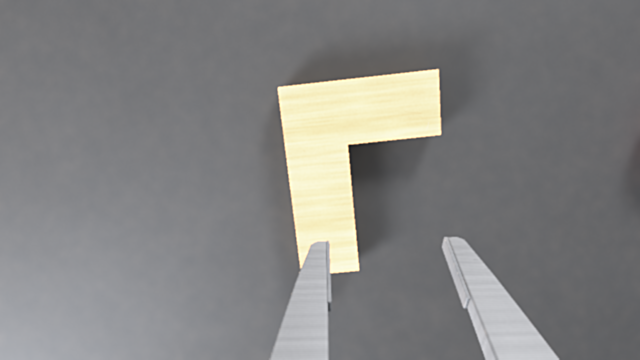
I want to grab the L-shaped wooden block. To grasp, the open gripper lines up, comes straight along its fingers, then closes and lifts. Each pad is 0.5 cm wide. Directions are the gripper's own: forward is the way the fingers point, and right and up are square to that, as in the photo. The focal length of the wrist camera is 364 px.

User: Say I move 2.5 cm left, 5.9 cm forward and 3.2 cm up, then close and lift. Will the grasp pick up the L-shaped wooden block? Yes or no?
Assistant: No

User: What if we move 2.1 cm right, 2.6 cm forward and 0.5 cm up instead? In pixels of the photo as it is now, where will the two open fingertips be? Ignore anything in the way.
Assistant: (381, 186) and (480, 182)

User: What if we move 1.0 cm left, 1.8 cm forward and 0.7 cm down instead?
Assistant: (303, 224) and (401, 221)

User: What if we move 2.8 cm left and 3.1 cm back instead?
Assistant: (232, 330) and (371, 327)

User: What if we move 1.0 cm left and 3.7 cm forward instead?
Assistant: (304, 180) and (395, 177)

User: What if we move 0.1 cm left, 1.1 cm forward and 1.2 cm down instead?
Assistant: (326, 243) and (426, 240)

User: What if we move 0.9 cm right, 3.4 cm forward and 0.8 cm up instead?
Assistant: (348, 167) and (444, 164)

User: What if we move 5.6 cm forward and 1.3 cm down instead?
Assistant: (328, 177) and (407, 175)

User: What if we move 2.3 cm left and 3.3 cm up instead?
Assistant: (249, 169) and (382, 164)
